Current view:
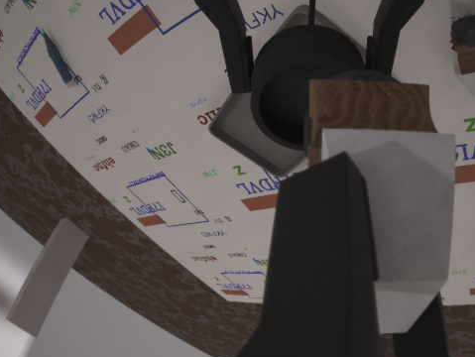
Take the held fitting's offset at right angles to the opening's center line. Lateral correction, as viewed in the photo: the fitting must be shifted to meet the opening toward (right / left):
Left
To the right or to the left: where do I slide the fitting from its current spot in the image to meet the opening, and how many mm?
To the left, 15.0 mm
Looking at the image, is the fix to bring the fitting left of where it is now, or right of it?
The fix is to bring it left.
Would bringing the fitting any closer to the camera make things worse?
Yes
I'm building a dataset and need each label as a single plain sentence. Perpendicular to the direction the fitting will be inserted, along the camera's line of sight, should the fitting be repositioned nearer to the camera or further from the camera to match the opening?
It should be repositioned further from the camera.
